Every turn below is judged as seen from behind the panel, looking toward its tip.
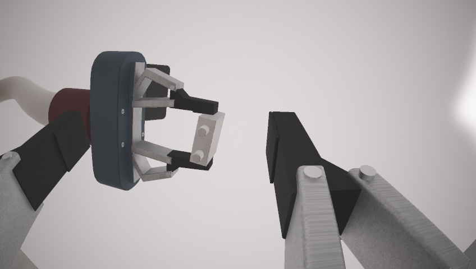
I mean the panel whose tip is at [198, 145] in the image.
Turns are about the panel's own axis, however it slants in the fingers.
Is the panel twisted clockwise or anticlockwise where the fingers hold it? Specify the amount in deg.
Anticlockwise, 7°
